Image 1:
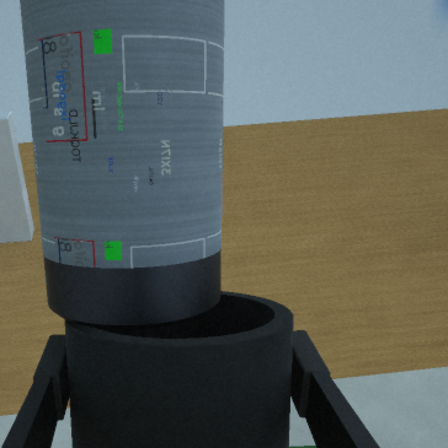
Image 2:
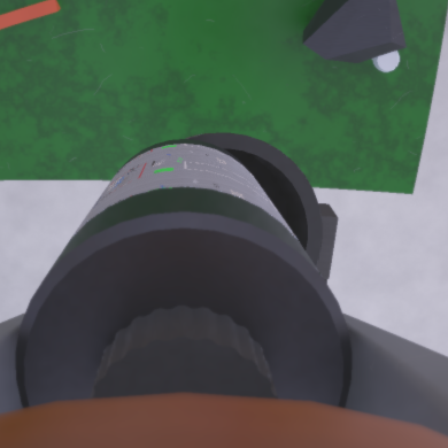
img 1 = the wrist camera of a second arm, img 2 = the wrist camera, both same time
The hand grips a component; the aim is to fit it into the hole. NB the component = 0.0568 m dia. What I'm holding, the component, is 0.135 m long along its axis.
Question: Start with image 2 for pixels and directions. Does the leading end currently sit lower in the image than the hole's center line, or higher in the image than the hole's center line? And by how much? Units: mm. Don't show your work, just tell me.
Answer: higher, 5.8 mm
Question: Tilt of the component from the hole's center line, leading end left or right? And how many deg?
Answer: 0°
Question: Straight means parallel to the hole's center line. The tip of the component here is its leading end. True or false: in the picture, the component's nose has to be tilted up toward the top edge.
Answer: False
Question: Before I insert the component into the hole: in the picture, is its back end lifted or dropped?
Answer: Dropped
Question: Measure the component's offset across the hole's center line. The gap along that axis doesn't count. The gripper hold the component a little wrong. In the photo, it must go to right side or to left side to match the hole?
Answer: Right side
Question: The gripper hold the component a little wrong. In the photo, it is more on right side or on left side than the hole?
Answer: Left side
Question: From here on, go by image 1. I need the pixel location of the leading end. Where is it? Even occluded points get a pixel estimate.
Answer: [134, 301]
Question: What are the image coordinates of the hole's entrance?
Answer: [177, 311]
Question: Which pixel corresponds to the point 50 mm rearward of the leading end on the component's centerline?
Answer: [128, 145]
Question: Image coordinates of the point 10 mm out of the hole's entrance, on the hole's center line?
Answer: [177, 280]
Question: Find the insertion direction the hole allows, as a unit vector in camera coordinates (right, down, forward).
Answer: [0.03, 0.98, 0.20]
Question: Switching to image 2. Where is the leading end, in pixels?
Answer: [183, 219]
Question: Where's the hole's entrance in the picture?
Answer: [222, 235]
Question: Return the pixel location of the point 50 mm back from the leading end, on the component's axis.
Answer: [183, 260]
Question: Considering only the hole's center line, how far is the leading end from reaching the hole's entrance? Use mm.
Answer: 2.4 mm
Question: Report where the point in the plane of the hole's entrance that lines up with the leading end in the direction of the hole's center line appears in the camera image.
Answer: [183, 218]
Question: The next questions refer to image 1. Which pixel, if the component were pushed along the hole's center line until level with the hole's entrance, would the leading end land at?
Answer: [134, 308]
